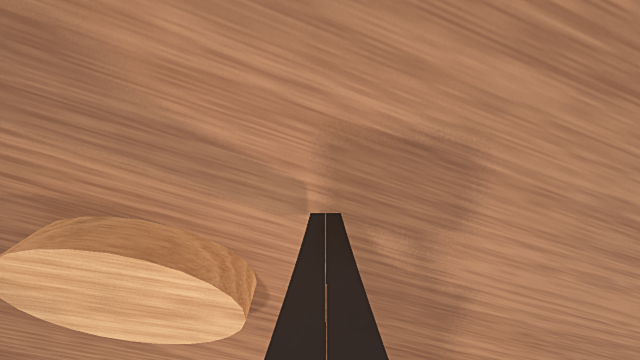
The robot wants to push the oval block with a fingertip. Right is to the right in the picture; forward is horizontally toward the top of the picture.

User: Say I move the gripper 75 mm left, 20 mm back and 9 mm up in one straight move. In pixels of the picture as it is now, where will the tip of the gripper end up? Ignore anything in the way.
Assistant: [130, 282]

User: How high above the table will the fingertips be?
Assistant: 19 mm

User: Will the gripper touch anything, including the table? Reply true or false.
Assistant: true

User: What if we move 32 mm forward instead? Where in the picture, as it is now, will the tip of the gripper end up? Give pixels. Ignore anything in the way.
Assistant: [326, 148]
